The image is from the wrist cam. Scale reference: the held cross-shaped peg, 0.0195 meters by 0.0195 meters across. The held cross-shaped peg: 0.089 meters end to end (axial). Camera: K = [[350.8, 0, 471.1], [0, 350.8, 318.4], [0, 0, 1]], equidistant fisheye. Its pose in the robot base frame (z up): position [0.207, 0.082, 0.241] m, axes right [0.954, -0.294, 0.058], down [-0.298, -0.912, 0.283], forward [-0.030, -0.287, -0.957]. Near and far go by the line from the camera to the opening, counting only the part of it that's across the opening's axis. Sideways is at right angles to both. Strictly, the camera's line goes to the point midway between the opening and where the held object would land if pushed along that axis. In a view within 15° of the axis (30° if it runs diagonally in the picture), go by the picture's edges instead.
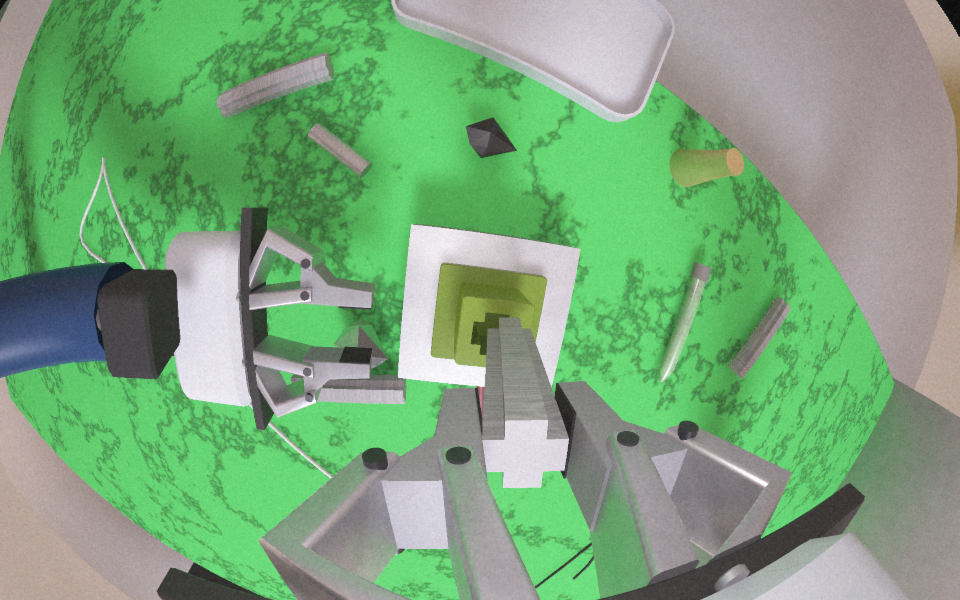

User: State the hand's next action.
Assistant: Tilt the held cross-shaped peg's rear end 5 deg right and 4 deg away from the camera, pivoting on its tip. Roll it 9 deg clockwise, as seen from its rear end. Move the held cross-shaped peg 6 mm left. Then guide it straight in.

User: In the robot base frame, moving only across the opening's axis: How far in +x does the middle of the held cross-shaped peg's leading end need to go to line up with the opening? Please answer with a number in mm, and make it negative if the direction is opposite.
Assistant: -6

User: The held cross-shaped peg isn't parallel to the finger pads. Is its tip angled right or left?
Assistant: right

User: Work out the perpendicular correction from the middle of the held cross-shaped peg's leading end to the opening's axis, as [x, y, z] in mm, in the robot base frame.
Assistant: [-5.8, -1.3, 0.0]

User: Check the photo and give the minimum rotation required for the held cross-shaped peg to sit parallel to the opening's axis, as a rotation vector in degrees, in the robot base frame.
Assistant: [4, 6, 0]

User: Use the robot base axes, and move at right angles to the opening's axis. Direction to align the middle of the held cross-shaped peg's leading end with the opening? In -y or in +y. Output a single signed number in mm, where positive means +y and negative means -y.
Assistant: -1
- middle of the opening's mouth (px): [494, 335]
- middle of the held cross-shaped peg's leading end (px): [508, 338]
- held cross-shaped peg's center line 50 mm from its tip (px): [515, 384]
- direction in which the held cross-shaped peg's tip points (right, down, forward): [0.06, -0.25, 0.97]
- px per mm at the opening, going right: 2.0
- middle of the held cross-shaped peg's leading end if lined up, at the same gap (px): [497, 344]
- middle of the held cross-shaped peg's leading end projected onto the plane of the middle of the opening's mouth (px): [504, 329]
